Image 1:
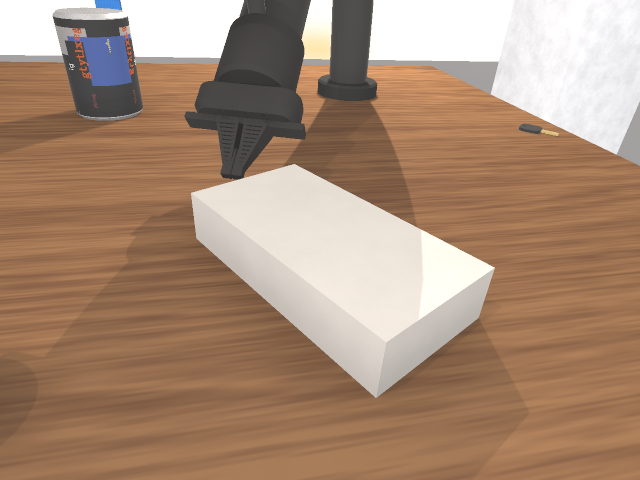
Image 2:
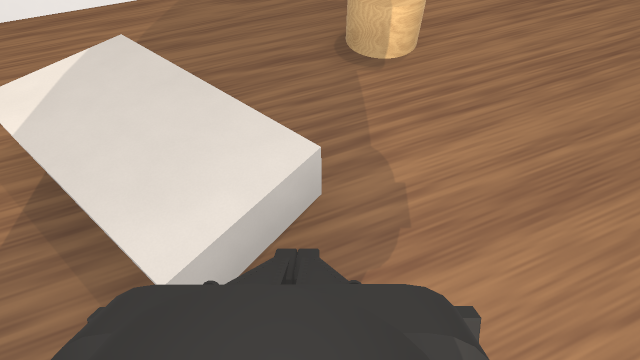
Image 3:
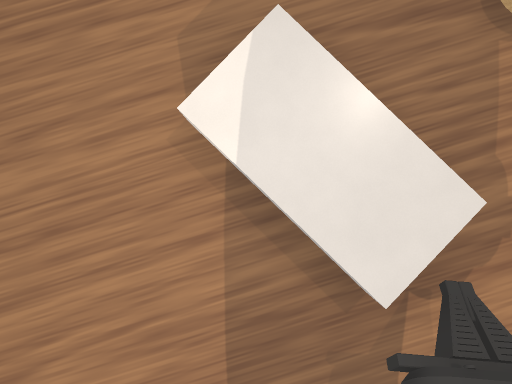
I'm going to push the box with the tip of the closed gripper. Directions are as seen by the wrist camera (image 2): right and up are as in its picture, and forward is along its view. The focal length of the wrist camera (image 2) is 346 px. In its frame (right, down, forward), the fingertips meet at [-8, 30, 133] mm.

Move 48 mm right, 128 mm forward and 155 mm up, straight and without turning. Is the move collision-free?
No.
